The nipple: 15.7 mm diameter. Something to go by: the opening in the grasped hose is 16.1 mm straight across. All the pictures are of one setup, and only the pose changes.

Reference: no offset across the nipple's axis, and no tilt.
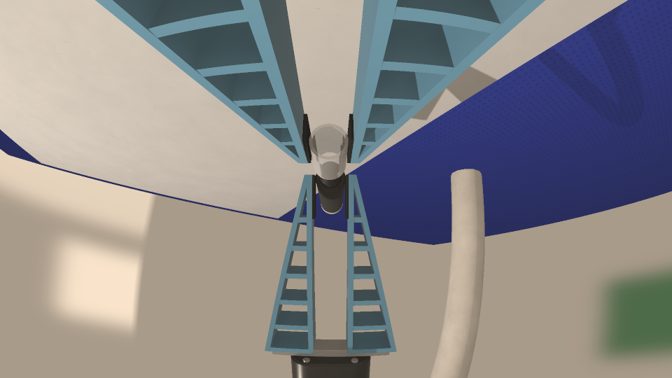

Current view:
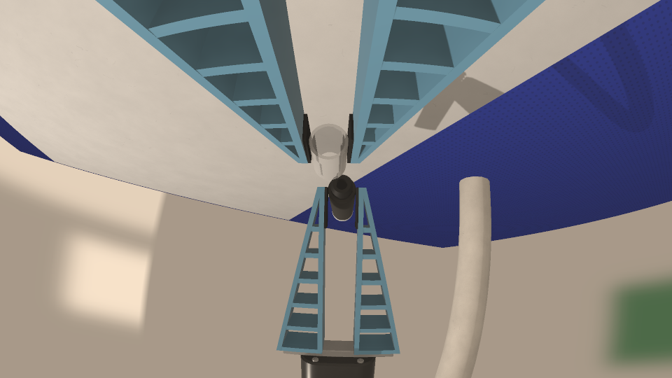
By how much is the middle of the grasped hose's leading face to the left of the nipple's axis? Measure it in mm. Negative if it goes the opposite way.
6
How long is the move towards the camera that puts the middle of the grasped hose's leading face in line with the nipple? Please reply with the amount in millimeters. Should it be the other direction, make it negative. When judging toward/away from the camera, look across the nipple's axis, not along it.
5
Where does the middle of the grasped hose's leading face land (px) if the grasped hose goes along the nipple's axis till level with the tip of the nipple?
(331, 177)

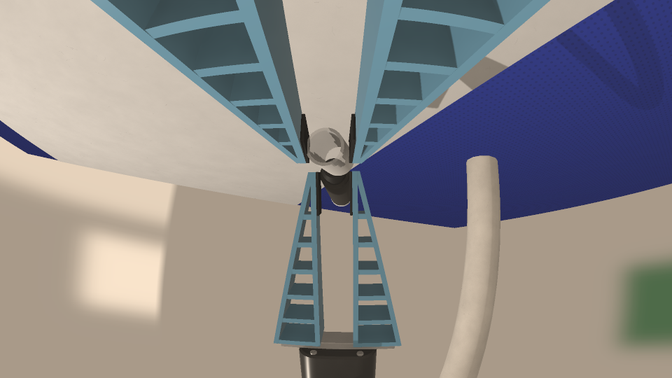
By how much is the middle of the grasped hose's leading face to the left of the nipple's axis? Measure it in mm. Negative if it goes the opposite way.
-5
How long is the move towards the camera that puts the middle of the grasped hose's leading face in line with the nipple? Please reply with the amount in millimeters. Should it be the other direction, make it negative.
1
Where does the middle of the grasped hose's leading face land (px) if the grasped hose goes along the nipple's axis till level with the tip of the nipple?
(339, 165)

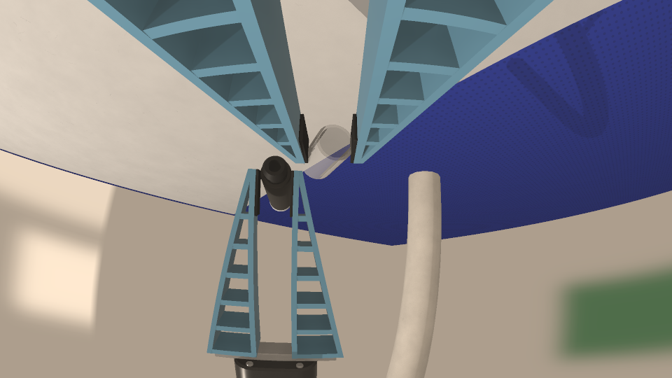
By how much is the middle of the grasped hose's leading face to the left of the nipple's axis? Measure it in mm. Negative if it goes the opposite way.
-25
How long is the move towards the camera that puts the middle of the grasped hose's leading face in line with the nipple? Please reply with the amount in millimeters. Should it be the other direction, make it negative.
1
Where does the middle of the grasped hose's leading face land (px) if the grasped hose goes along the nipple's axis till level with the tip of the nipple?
(316, 165)

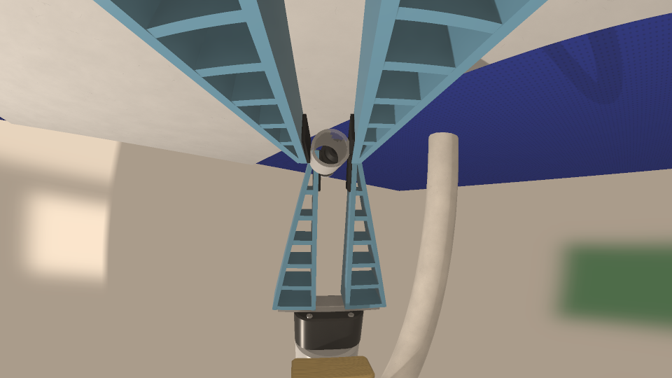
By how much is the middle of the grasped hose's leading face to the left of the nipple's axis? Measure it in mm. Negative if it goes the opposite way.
10
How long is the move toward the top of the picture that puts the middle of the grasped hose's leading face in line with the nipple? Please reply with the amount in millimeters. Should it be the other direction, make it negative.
11
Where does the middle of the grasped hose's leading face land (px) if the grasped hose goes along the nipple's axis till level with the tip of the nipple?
(322, 164)
